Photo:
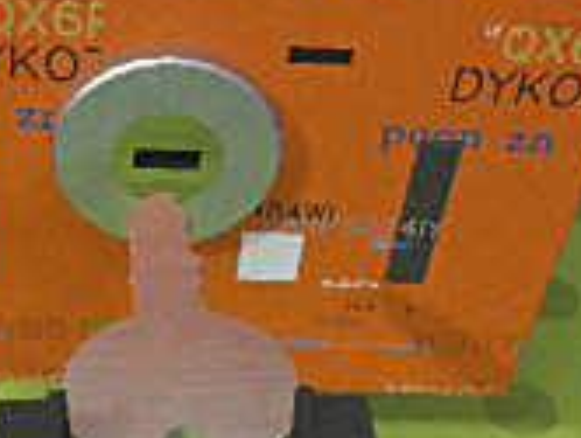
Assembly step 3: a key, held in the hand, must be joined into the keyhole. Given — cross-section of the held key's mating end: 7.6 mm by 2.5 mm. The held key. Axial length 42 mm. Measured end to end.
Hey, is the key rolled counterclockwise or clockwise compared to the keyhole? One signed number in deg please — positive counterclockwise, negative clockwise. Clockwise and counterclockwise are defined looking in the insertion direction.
5

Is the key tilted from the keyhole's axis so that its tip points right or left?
Left

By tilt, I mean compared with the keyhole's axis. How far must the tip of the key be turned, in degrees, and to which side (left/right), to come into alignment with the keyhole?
2 degrees, right

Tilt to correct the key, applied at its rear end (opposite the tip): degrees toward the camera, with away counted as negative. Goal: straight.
-2°

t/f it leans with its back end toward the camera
true

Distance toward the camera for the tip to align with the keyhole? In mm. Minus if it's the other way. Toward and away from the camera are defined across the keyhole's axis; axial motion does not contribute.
-6.9

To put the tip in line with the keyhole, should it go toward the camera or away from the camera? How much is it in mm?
6.9 mm away
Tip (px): (162, 202)
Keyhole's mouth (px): (166, 159)
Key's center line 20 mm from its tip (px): (173, 328)
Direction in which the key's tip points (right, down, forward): [-0.06, -0.74, 0.67]
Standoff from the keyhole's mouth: 16.2 mm
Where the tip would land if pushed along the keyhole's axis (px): (158, 112)
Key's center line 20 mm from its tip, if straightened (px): (168, 332)
